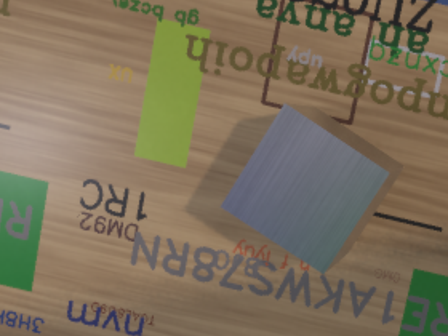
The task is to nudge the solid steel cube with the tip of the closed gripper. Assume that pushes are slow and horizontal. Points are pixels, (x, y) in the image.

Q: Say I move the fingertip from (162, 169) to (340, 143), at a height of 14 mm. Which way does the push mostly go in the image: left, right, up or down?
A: right

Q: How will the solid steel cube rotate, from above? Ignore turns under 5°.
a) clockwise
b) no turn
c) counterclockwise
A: a
